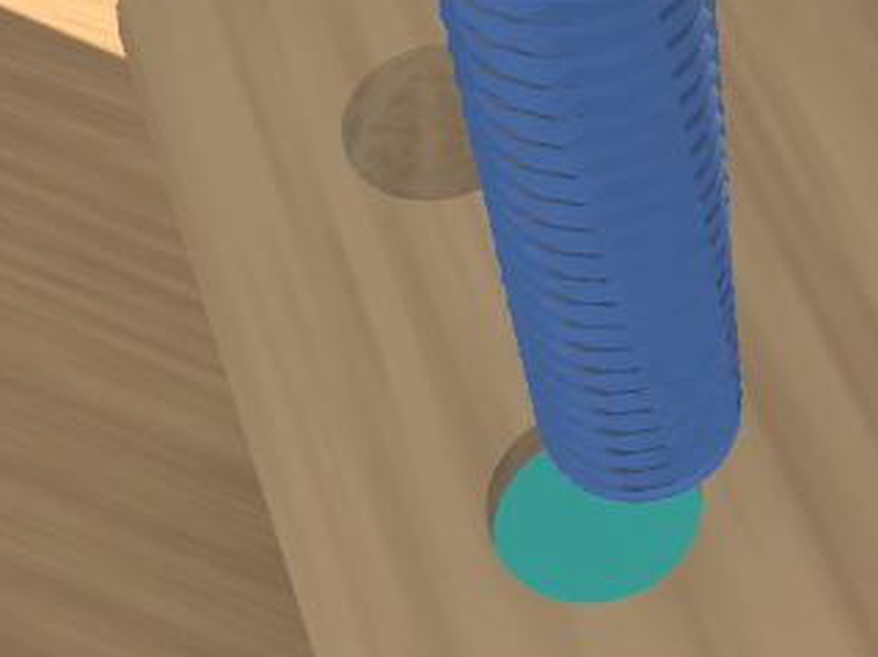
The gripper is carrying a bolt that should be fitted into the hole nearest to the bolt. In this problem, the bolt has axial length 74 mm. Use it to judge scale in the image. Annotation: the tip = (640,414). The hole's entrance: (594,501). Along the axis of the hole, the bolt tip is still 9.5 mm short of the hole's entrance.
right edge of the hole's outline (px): (700,479)
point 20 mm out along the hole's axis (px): (557,336)
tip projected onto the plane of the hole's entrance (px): (653,487)
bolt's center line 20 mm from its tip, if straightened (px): (608,224)
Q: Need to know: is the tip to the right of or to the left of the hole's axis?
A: right
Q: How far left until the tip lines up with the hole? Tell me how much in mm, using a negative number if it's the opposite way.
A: 4
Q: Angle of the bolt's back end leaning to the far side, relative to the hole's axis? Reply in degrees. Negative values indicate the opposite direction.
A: 1
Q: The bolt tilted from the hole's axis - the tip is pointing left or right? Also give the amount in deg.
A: 1 deg left
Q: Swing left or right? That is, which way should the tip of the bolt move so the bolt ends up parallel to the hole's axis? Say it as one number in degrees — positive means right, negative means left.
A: 1
